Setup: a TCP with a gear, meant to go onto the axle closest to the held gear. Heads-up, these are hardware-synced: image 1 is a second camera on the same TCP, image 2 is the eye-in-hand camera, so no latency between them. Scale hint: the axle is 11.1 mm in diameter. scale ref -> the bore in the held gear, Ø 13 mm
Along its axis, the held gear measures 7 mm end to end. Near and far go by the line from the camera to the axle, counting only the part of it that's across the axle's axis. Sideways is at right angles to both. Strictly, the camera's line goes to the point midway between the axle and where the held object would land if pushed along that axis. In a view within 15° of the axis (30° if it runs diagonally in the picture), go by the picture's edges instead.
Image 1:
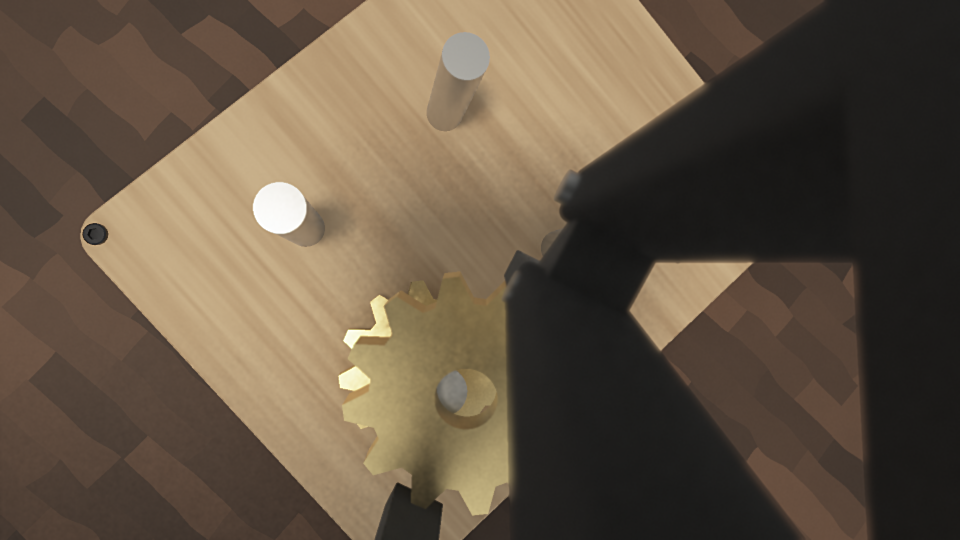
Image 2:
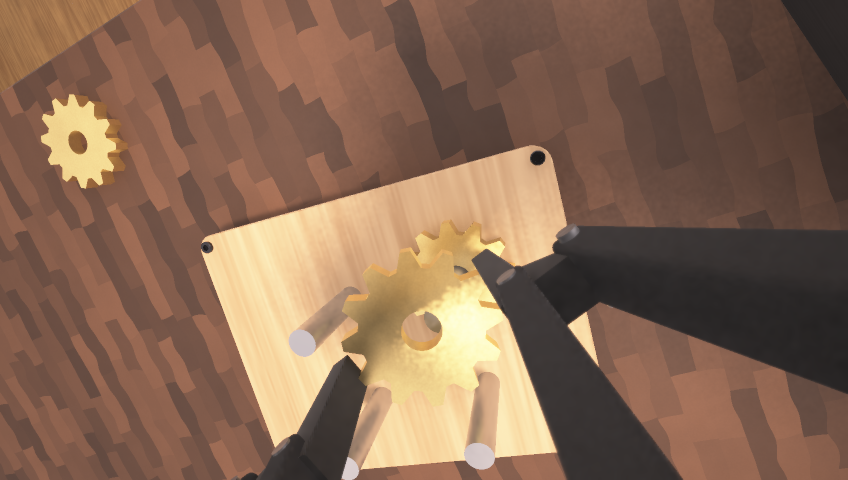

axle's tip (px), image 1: (442, 392)
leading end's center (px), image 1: (466, 387)
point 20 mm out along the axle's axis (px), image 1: (453, 409)
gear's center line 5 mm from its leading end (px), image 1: (466, 395)
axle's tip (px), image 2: (439, 318)
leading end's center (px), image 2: (421, 323)
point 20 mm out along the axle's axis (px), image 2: (427, 345)
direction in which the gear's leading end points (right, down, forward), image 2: [0.00, -0.14, 0.99]
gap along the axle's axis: 6 mm
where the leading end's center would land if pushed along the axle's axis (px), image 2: (425, 316)
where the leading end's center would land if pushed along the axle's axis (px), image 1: (463, 383)
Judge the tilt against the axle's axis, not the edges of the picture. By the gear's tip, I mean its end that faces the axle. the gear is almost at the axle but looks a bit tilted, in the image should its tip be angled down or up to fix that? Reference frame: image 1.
its tip should be angled down.
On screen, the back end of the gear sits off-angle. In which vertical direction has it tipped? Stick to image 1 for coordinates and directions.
Down
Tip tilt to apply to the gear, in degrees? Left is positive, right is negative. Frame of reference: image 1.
+8.9°
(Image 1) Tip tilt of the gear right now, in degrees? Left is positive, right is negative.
-8.9°
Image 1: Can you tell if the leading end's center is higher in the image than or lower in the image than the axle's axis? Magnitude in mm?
higher, 2 mm
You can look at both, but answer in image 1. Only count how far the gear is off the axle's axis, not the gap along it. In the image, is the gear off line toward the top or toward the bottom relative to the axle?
Toward the top
